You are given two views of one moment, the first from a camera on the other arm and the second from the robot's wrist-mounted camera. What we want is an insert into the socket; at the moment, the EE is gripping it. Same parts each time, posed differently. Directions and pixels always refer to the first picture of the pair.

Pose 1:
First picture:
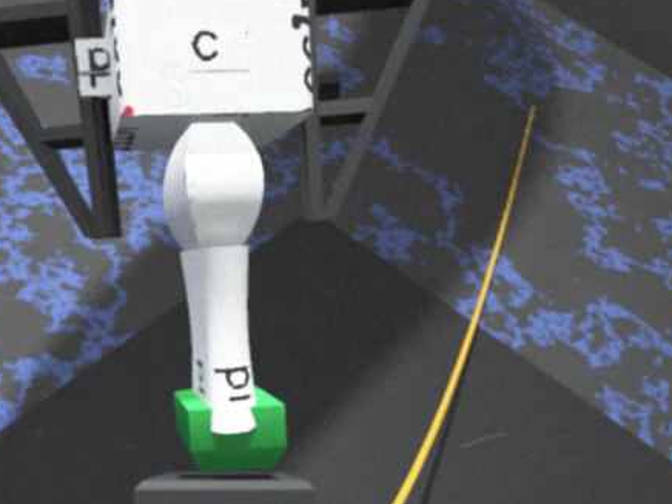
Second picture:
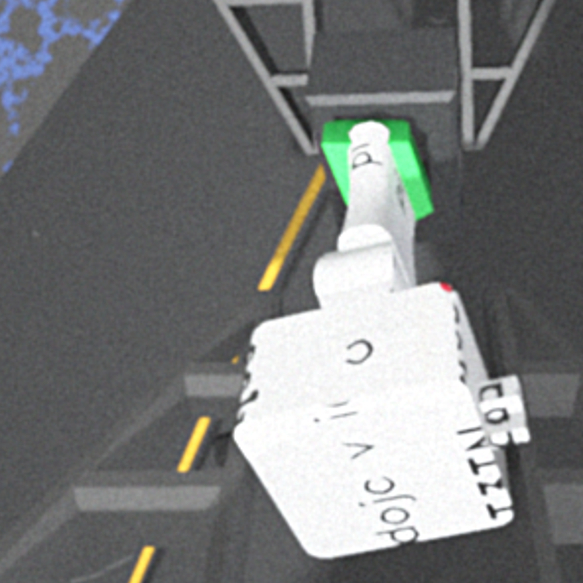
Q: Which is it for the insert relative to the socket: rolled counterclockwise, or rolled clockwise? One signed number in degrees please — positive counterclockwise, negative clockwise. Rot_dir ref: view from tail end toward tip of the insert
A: 12
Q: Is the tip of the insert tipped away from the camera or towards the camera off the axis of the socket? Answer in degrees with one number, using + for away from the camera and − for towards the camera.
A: 16
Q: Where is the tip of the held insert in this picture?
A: [226, 456]
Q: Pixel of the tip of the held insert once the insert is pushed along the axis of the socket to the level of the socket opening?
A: [226, 478]
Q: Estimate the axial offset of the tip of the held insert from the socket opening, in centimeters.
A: 0.33

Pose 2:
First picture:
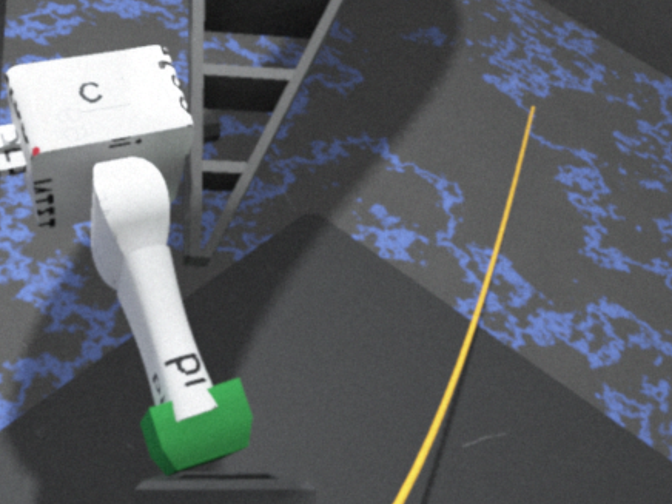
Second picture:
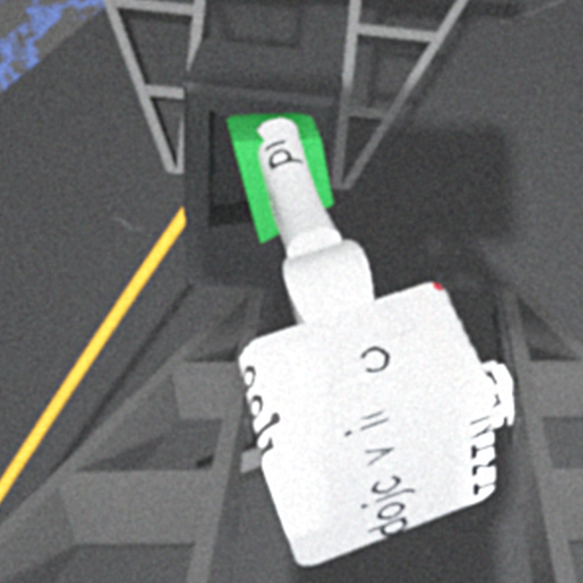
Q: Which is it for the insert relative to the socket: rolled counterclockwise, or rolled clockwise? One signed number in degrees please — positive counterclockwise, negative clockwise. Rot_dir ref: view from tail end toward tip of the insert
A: 13
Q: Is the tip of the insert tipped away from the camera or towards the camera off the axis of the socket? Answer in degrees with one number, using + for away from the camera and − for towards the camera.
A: -2
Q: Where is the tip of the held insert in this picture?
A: [203, 463]
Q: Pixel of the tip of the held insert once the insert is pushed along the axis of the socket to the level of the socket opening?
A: [203, 478]
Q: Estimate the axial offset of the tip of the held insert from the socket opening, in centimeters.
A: 0.22

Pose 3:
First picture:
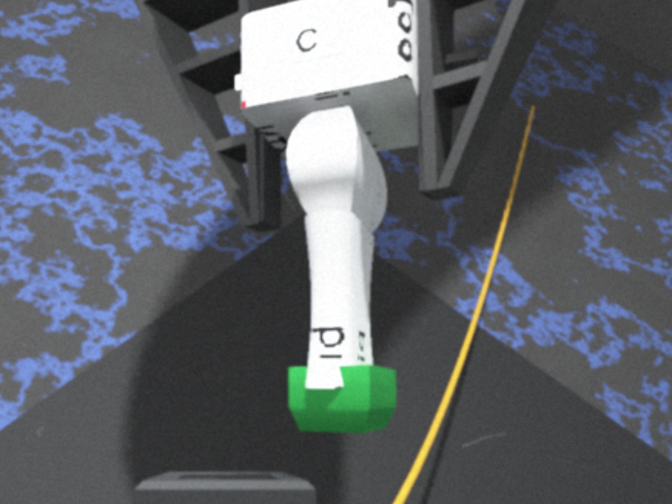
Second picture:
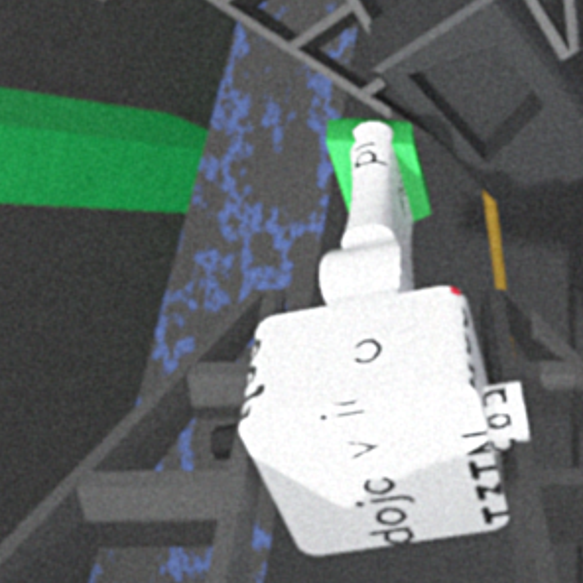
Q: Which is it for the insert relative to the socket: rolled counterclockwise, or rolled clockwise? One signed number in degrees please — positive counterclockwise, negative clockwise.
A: -24
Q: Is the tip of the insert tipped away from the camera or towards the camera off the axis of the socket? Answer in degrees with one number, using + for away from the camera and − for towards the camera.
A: 5
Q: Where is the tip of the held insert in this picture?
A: [342, 429]
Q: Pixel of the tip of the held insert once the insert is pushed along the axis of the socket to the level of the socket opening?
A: [343, 478]
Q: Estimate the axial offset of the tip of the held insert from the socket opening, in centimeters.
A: 0.72
